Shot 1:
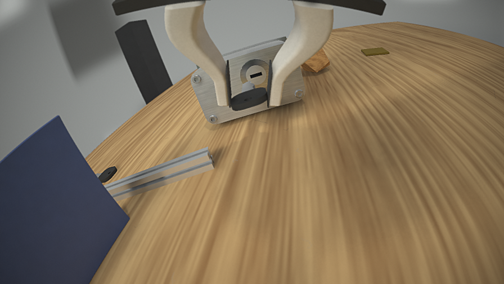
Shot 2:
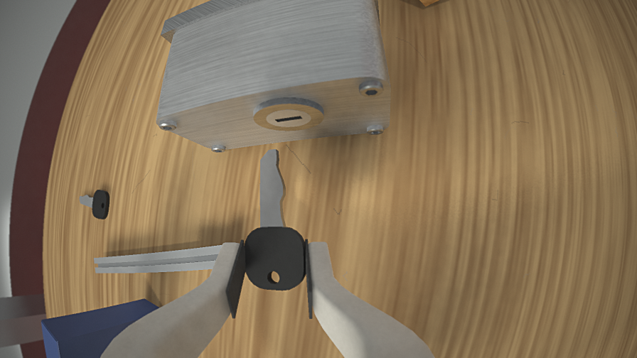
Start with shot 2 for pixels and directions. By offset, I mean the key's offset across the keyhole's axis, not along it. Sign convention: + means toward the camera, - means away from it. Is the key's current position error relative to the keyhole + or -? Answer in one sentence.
The error is -.
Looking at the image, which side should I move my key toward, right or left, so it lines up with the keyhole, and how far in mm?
Right, 4.8 mm
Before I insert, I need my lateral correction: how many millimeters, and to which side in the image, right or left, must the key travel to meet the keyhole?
4.8 mm, right
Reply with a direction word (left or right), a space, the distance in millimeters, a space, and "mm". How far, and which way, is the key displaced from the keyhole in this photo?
left 4.8 mm
